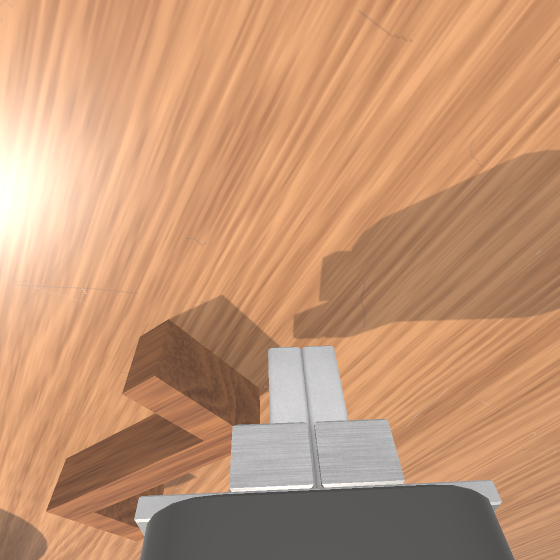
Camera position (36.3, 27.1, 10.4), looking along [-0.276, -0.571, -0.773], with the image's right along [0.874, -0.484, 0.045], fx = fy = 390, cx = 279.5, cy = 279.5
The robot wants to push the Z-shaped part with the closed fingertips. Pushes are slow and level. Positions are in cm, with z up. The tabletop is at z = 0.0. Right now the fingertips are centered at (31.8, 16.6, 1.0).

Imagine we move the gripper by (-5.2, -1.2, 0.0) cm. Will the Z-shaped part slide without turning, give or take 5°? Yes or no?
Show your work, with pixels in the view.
The push goes from (300, 355) to (203, 412).
In the view, it goes mostly left.
The center of mass is at (149, 452). Projected to the push's height, it's at (150, 446).
The push's line passes through the center of mass.
Pushing left, through the center of mass, slides it with almost no turn.
Answer: Yes
